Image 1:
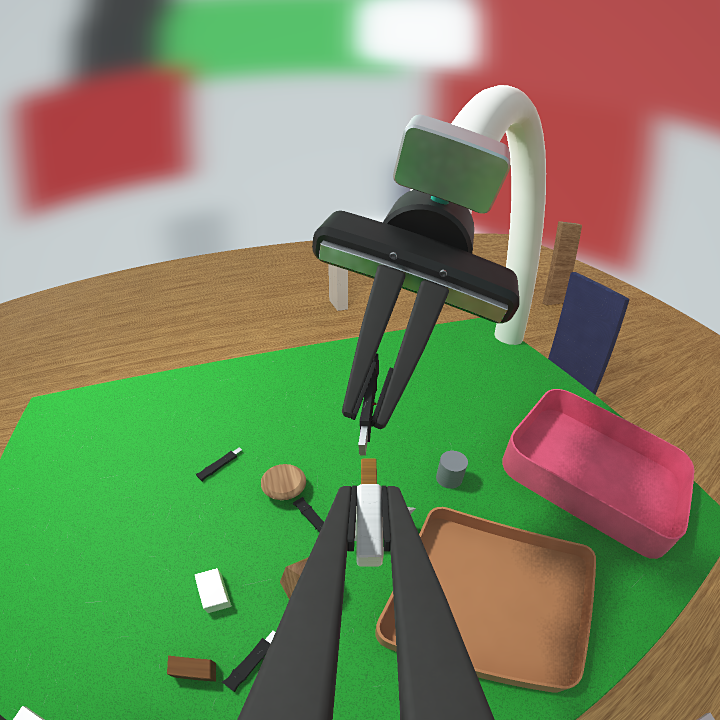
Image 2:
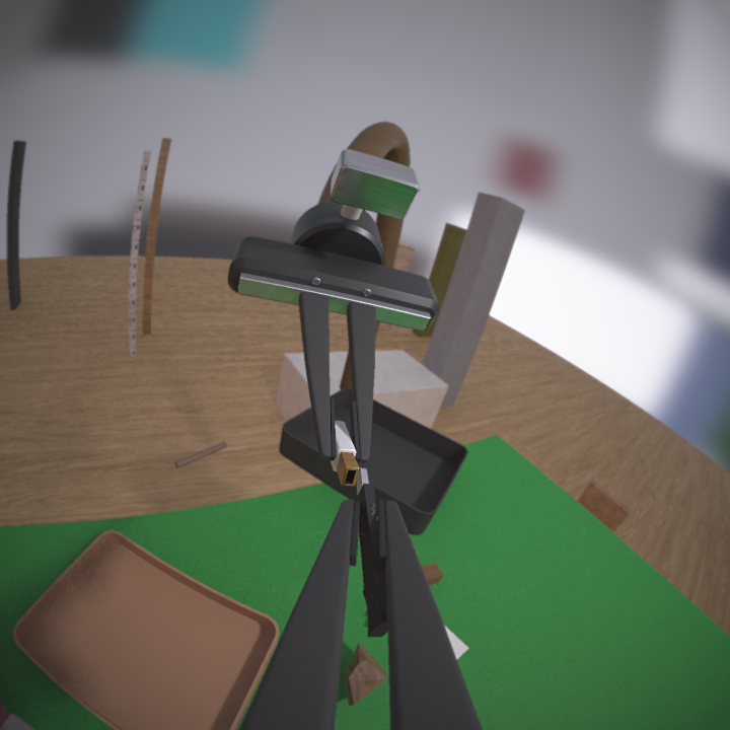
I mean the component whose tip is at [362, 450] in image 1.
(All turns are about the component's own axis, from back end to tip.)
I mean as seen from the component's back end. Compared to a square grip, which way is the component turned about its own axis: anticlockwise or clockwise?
Clockwise
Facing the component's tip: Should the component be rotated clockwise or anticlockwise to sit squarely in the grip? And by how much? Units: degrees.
18° clockwise
